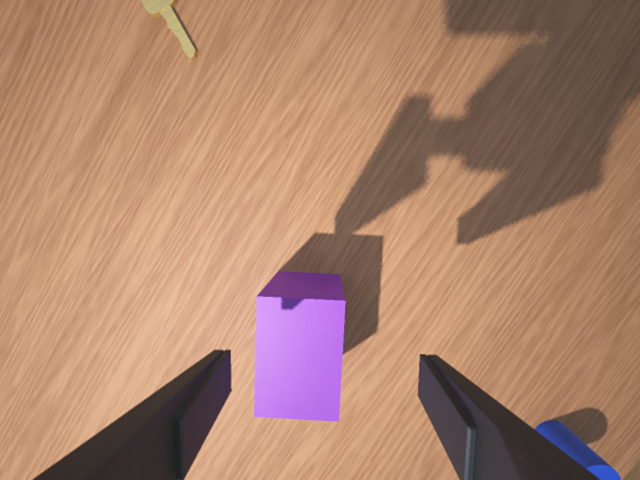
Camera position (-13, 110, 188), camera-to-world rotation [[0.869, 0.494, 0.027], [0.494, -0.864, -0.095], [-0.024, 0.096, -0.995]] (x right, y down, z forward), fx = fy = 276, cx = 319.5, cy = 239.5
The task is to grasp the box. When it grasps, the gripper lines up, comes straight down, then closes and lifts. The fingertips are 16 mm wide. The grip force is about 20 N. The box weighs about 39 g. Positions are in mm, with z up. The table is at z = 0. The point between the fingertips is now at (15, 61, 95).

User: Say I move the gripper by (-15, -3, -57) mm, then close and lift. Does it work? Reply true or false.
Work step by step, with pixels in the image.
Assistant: Open fingertips: (240, 304) and (358, 307)
Their height above the table: 39 mm
Way in: clear.
The fingers overlap it by 20 mm from their tips.
Width at the pads: 42 mm
Once gripped, the pads press on it head-on.
Weight: about 39 g
Center of mass: (303, 334), 21 mm horizontally from the middle of where it's gripped
The pads can hold that.
Answer: true
